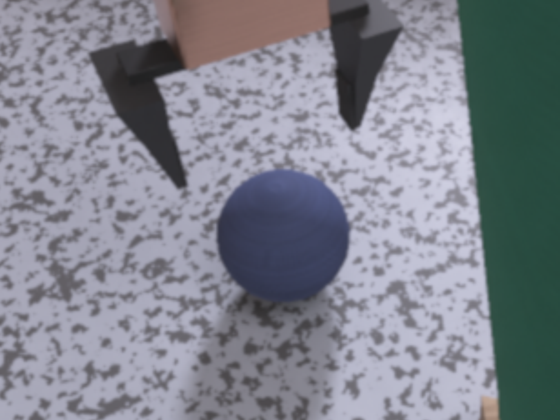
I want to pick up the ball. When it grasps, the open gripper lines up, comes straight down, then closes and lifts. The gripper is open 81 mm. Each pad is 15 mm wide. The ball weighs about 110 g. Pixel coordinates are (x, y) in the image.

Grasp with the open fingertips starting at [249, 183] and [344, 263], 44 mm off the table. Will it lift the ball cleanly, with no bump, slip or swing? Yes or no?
Yes
